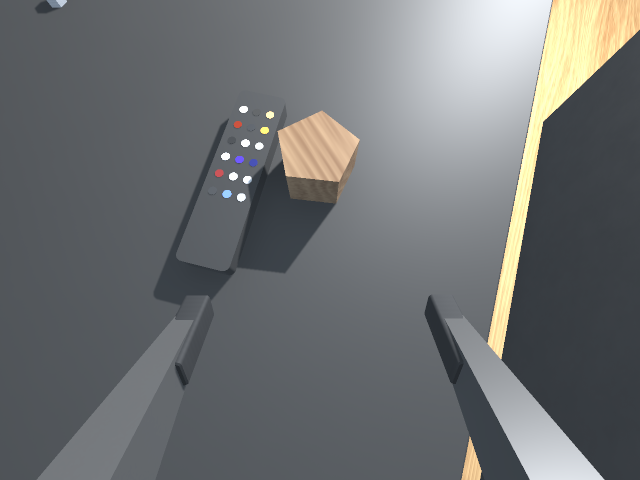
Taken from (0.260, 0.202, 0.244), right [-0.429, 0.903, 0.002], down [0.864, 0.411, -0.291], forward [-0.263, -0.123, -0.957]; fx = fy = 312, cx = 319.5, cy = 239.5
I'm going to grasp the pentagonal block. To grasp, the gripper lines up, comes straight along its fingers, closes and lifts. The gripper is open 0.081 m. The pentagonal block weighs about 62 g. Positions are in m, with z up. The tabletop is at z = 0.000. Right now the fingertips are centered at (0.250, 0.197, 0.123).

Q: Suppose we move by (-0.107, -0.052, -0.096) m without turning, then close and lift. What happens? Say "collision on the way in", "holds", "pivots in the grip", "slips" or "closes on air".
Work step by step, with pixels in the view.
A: Open fingertips: (265, 162) and (369, 161)
Their height above the table: 0.028 m
Way in: clear.
The fingers overlap it by 0.023 m from their tips.
Width at the pads: 0.054 m
Once gripped, the pads press on it about 20° from head-on.
Weight: about 62 g
Center of mass: (317, 160)
The pads can hold that.
Answer: holds

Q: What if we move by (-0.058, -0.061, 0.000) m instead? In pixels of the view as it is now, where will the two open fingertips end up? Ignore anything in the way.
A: (163, 128) and (342, 127)

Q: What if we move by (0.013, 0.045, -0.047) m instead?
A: (308, 377) and (471, 377)

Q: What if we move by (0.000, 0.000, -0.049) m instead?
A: (242, 313) and (395, 313)

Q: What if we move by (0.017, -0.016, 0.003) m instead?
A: (146, 328) and (370, 327)

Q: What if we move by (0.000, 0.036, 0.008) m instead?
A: (295, 349) and (533, 348)

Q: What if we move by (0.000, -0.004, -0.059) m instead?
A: (240, 311) and (384, 311)

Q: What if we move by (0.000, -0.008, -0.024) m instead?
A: (215, 302) and (392, 301)
